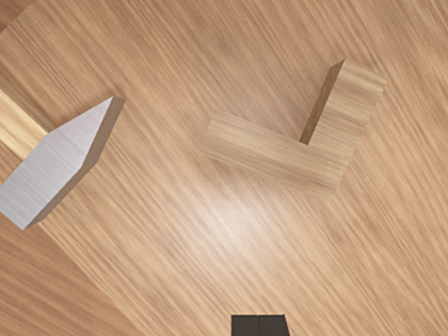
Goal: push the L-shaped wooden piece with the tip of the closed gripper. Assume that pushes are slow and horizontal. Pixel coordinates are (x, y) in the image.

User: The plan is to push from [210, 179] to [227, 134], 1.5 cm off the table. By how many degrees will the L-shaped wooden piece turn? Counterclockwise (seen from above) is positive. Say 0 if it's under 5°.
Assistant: -19

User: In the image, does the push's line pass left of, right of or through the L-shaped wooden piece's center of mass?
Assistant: Left of it

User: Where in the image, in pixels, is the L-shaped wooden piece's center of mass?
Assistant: [296, 139]

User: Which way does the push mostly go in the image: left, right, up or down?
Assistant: up
